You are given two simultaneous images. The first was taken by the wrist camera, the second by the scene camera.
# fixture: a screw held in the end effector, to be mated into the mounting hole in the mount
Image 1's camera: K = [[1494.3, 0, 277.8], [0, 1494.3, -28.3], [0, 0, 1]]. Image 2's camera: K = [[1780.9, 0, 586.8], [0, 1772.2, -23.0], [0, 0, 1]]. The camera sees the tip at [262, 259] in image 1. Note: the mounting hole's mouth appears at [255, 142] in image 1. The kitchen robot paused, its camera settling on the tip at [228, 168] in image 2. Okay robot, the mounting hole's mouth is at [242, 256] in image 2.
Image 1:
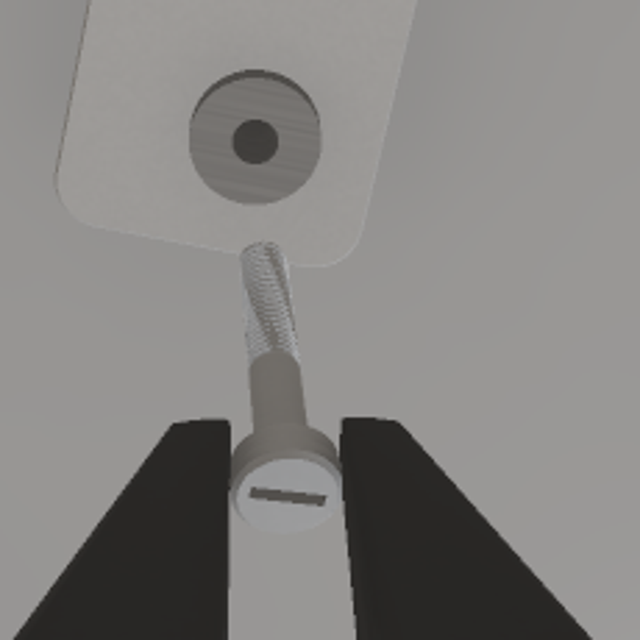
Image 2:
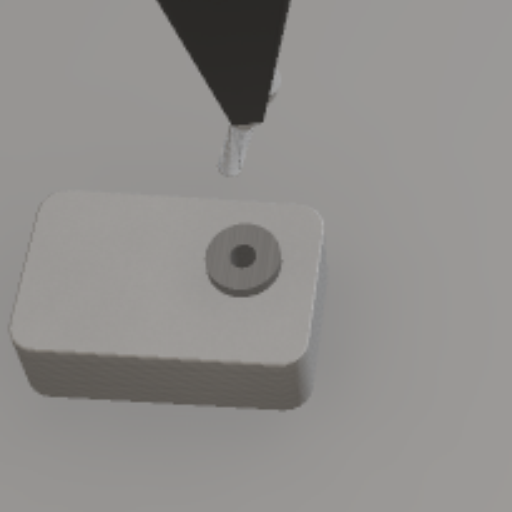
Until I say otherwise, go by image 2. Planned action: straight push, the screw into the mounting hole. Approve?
Not yet. Swing the screw's back end 15 deg left and 2 deg towards the camera, pivoting on its tip. Then slide it straight in.
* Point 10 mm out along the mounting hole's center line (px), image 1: [256, 174]
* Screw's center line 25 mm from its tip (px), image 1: [286, 488]
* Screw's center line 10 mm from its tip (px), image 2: [239, 133]
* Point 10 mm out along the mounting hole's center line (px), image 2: [238, 229]
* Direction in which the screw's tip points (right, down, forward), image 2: [-0.32, 0.65, 0.69]
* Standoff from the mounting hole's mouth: 30.8 mm
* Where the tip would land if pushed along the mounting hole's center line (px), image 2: [242, 254]
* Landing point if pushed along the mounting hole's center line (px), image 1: [259, 141]
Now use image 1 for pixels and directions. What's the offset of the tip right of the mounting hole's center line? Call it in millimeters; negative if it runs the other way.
+0.4
